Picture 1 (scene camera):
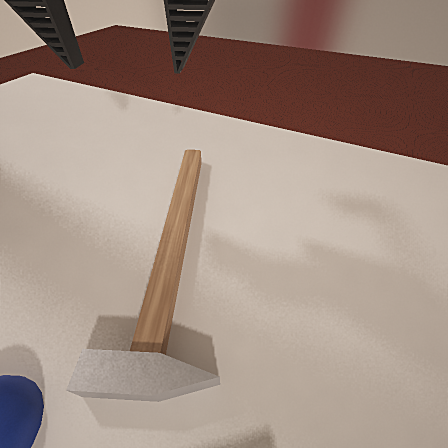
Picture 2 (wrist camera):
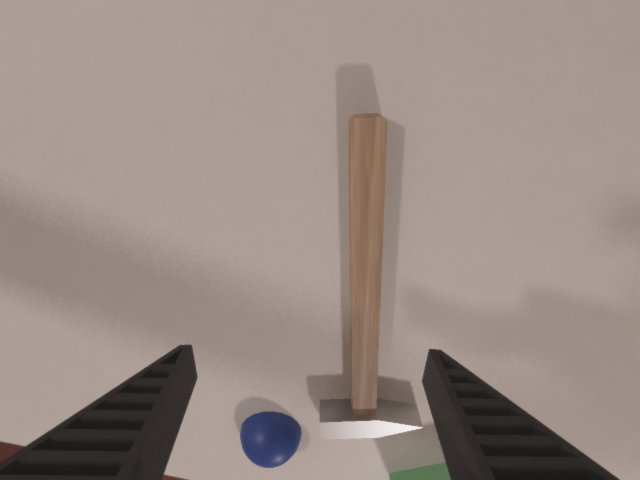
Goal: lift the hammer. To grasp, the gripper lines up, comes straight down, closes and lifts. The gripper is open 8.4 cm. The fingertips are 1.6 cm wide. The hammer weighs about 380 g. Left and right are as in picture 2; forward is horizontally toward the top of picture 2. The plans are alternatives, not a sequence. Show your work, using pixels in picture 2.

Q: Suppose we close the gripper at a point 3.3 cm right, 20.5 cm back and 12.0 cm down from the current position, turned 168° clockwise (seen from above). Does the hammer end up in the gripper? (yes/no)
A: Open fingertips: (306, 433) and (396, 422)
Their height above the table: 1.6 cm
Way in: a finger hits the hammer at (400, 424).
Answer: no

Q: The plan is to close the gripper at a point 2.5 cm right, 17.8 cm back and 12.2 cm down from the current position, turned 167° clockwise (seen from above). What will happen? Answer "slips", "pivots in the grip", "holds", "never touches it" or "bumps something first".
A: Open fingertips: (298, 411) and (390, 399)
Their height above the table: 1.3 cm
Way in: clear.
The fingers overlap it by 1.0 cm from their tips.
Width at the pads: 5.3 cm
Once gripped, the pads press on it about 5° from head-on.
Weight: about 380 g
Center of mass: (360, 401), 1.2 cm horizontally from the middle of where it's gripped
The pads can hold that.
Answer: holds

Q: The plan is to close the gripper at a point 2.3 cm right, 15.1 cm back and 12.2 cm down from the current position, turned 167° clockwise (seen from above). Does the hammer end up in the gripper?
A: Open fingertips: (294, 390) and (390, 377)
Their height above the table: 1.3 cm
Way in: clear.
The fingers overlap it by 0.5 cm from their tips.
Width at the pads: 2.2 cm
Once gripped, the pads press on it head-on.
Weight: about 380 g
Center of mass: (360, 401), 2.8 cm horizontally from the middle of where it's gripped
The pads can hold that.
Answer: Yes

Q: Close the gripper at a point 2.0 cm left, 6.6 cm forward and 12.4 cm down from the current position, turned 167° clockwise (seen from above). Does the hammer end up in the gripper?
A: Open fingertips: (211, 136) and (349, 108)
Their height above the table: 1.2 cm
Way in: a finger hits the hammer at (355, 118).
Answer: No
